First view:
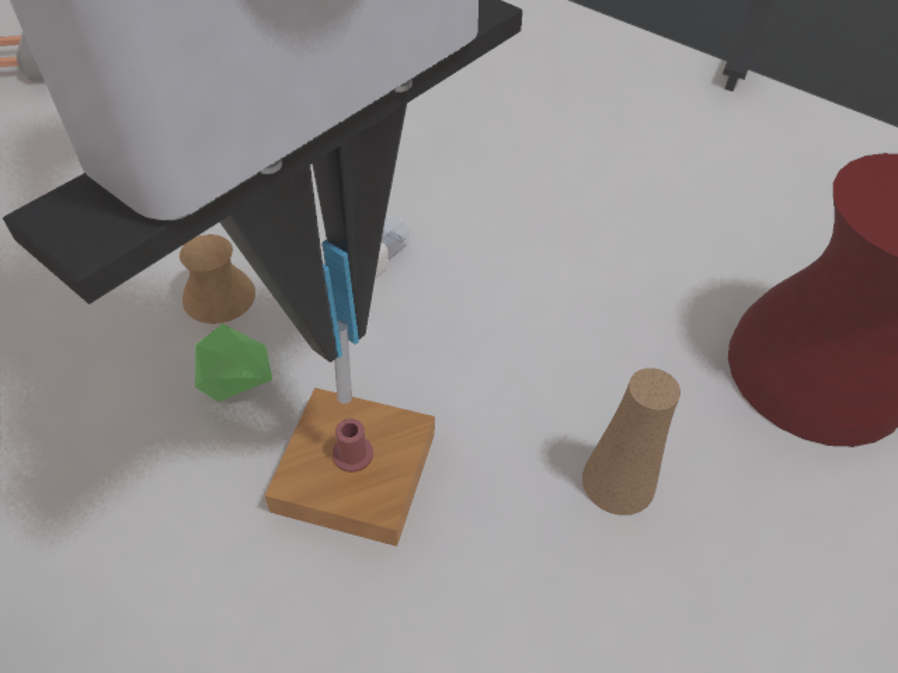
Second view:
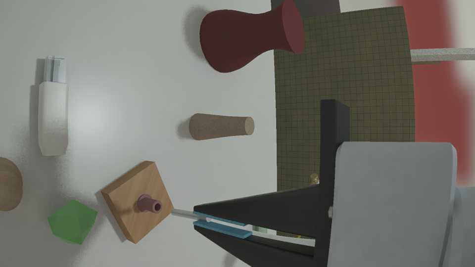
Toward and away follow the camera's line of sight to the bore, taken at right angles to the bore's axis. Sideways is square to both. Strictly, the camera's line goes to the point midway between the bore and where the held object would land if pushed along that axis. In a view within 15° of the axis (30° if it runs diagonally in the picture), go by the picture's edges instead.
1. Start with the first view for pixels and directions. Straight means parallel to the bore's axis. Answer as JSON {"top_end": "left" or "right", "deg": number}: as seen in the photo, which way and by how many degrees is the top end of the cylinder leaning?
{"top_end": "right", "deg": 2}
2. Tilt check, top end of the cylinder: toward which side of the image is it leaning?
Right
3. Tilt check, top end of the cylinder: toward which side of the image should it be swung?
Left
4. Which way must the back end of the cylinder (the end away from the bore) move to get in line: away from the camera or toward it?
Toward it
